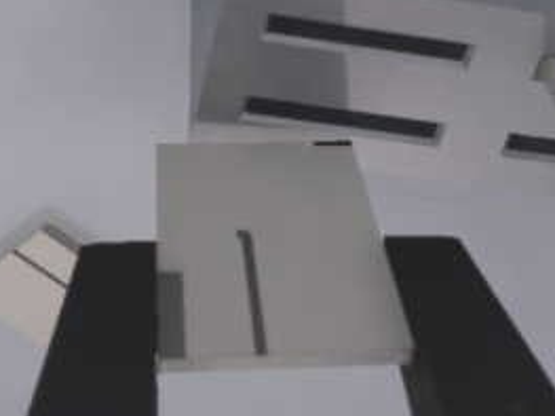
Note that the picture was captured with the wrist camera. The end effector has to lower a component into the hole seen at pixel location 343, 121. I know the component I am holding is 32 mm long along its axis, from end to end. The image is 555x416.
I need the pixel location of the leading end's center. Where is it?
x=253, y=148

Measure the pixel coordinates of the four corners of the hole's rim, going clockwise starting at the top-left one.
x=248, y=100, x=440, y=127, x=434, y=142, x=244, y=116

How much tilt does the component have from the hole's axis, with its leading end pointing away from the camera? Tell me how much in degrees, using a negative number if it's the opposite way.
3

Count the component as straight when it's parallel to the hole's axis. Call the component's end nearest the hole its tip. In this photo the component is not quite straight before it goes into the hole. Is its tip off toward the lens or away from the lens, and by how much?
Away from the lens, 3°

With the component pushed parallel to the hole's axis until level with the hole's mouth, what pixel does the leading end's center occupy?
x=253, y=138

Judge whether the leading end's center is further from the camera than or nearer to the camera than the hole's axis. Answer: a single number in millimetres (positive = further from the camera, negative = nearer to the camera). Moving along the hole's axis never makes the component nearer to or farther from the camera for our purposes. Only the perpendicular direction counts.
1

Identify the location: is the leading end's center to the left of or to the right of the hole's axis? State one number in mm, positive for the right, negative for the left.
-11

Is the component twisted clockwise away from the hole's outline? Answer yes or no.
No

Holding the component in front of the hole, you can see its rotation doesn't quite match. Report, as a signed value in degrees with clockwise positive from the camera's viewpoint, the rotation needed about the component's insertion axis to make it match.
+9 degrees

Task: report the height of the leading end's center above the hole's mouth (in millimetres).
2 mm

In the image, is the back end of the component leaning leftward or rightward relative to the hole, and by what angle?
Rightward, 3°

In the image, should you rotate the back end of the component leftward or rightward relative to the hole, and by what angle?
Leftward, 3°
